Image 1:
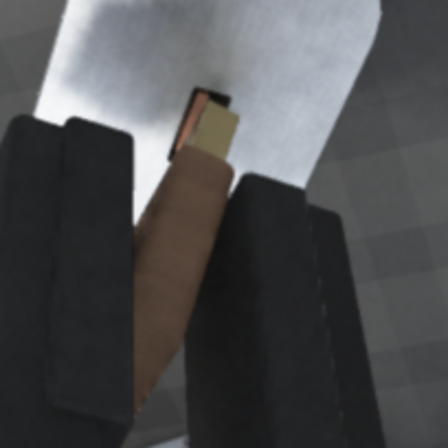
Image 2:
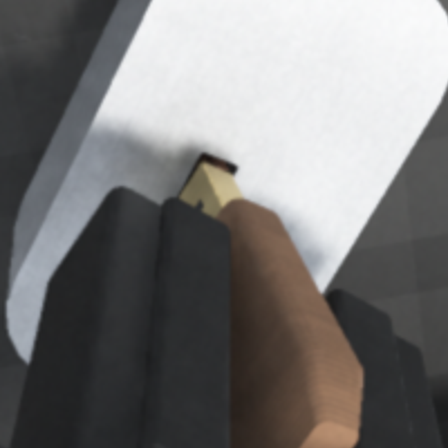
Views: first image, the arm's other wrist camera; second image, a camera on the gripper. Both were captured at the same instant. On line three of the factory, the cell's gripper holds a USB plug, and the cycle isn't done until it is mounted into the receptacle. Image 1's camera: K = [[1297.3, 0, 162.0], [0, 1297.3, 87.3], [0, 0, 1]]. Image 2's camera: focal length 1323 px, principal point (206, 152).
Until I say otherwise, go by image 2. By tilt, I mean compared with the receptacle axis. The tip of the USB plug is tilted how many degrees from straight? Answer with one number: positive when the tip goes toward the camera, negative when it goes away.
+2.5°
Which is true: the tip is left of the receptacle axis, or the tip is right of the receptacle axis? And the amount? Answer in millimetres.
0.9 mm left
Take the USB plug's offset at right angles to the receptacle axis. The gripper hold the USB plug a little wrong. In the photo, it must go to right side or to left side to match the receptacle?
Right side
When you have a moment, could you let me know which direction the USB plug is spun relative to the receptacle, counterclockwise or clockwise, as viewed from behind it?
Clockwise
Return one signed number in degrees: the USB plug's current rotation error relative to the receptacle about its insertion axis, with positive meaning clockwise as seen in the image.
6.2
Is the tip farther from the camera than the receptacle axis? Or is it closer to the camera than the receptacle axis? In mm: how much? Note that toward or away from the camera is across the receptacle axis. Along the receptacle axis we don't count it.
0.3 mm closer
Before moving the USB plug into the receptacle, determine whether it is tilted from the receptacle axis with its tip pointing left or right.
Left
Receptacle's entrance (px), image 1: (198, 129)
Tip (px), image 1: (205, 140)
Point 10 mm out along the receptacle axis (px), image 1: (194, 180)
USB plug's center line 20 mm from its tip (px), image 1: (166, 246)
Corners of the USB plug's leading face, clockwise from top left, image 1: (208, 98), (241, 114), (202, 179), (170, 164)
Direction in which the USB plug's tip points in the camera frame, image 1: [0.24, -0.56, 0.79]
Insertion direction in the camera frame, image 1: [0.08, -0.58, 0.81]
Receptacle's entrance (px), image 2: (197, 201)
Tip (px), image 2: (190, 208)
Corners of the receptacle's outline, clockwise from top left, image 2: (201, 150), (240, 166), (194, 249), (156, 235)
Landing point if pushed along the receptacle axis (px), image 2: (189, 199)
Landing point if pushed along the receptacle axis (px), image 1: (206, 130)
